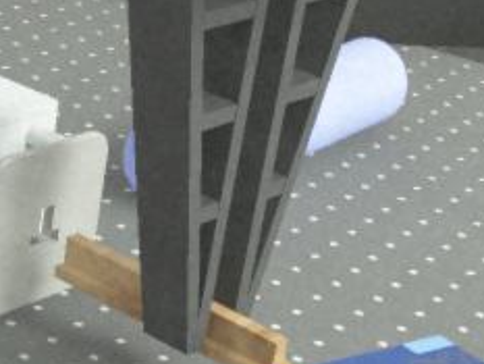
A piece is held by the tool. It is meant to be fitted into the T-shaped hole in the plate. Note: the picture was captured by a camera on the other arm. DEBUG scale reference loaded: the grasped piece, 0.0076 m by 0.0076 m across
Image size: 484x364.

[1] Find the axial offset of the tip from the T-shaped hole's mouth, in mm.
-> 6.7 mm
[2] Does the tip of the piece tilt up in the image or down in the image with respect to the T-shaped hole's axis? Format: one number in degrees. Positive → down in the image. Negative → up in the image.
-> -1
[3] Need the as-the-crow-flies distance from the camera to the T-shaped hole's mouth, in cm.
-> 33.6 cm
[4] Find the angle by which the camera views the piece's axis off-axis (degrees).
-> 54°
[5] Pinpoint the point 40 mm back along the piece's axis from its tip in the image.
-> [234, 338]
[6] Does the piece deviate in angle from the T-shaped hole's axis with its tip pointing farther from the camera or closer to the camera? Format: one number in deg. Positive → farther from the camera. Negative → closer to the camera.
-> +2
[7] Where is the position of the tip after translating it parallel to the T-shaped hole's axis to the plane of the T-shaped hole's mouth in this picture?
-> [43, 240]
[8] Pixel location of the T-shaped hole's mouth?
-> [45, 226]
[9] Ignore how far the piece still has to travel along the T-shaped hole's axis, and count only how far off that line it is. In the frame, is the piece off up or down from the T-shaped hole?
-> down
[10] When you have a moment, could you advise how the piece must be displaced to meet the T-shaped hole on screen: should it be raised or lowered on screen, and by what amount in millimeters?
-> Raised, 2.5 mm
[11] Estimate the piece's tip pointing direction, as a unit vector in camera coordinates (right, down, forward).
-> [-0.70, -0.43, 0.57]
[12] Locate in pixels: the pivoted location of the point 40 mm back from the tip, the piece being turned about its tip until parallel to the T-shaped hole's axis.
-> [241, 334]
